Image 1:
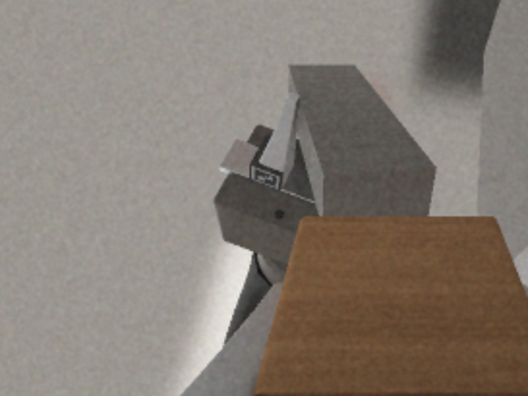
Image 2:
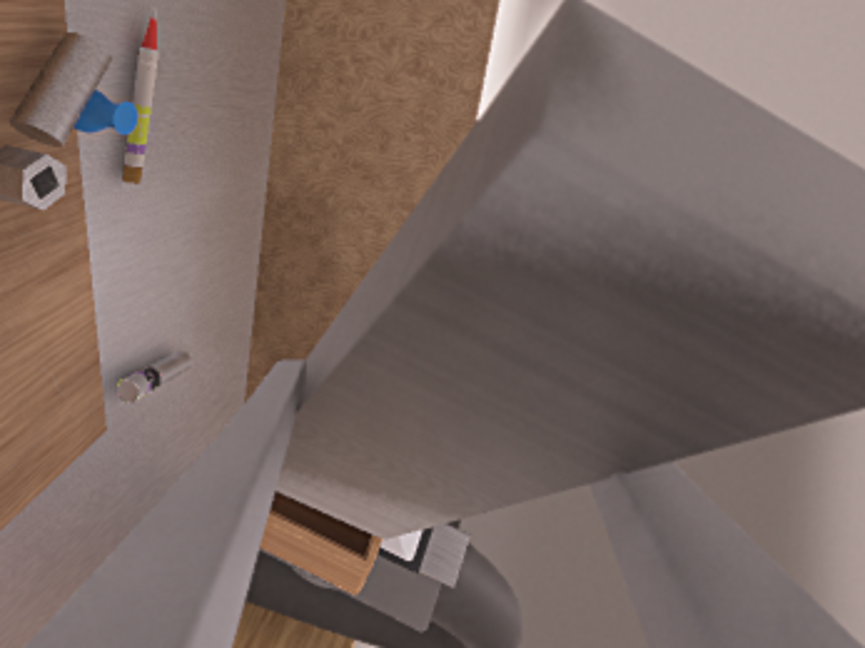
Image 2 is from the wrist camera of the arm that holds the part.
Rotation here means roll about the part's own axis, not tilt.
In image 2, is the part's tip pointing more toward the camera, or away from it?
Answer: away
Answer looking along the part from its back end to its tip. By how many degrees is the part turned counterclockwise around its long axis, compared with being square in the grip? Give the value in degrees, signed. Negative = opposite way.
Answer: -17
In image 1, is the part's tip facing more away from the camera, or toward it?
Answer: toward
